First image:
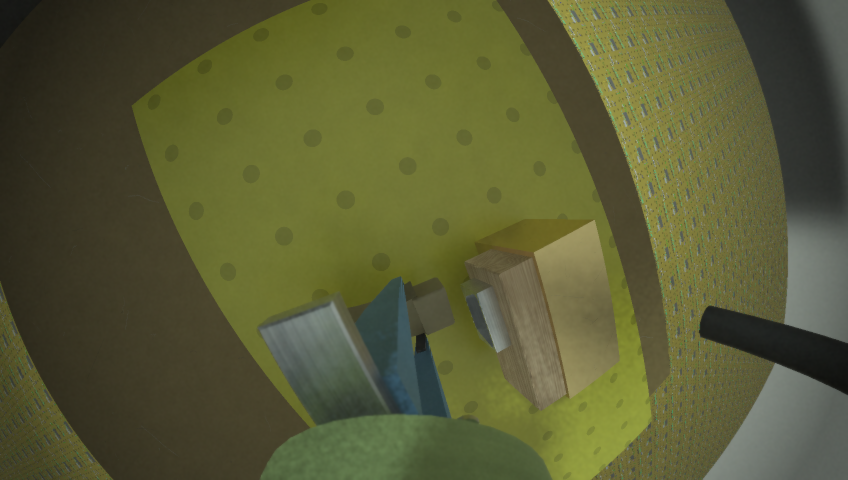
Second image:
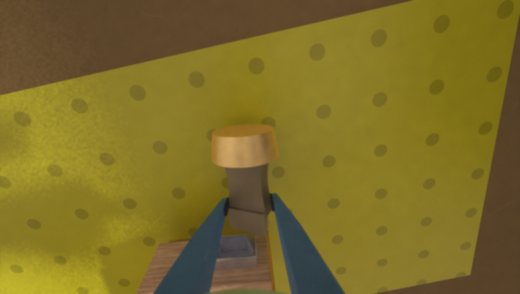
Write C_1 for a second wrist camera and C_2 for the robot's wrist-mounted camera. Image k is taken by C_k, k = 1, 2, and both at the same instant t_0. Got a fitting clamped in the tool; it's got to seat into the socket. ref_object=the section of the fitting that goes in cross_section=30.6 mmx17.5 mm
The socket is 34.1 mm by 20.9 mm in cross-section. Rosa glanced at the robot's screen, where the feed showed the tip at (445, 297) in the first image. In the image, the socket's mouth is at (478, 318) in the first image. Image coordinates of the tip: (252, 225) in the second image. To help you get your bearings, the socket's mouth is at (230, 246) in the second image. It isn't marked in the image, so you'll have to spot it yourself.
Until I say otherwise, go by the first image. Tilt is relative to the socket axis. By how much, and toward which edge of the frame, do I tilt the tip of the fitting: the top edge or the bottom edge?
2° toward the top edge

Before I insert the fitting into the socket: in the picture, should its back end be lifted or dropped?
Dropped

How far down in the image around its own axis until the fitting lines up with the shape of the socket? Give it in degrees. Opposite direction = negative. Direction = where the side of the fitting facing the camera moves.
-28

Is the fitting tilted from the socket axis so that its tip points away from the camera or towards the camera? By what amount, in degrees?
Towards, 5 deg

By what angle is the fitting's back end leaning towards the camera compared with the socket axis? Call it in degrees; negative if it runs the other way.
-5

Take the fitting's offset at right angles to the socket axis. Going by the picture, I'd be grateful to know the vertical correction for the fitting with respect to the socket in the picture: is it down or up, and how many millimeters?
Down, 18.6 mm

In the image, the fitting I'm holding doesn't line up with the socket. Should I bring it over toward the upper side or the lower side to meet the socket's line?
lower
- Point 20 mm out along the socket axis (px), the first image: (446, 334)
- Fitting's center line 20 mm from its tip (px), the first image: (411, 311)
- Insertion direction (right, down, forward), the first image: [0.90, -0.38, 0.21]
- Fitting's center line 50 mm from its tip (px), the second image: (246, 164)
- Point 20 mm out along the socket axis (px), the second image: (227, 224)
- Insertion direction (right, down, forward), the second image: [0.08, 0.92, 0.38]
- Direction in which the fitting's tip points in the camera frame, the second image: [0.08, 0.96, 0.28]
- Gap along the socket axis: 11.6 mm
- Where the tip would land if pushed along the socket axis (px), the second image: (253, 237)
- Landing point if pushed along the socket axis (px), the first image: (463, 288)

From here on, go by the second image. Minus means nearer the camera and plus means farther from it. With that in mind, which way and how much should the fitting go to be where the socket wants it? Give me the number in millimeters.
-4.6 mm

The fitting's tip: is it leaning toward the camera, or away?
toward

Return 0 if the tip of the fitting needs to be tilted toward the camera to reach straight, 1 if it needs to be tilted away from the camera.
1
